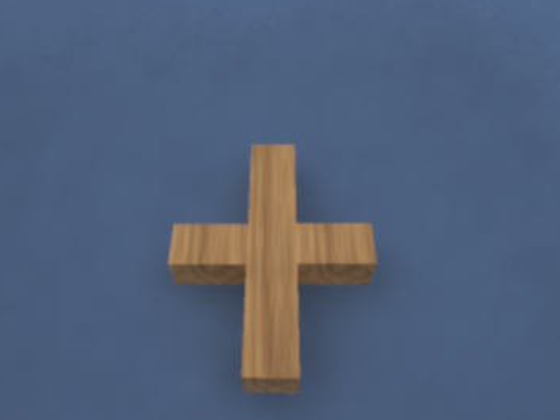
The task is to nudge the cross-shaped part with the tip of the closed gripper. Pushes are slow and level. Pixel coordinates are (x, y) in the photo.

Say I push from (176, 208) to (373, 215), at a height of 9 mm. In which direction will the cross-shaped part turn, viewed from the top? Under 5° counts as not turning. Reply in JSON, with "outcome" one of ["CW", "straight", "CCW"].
{"outcome": "CW"}
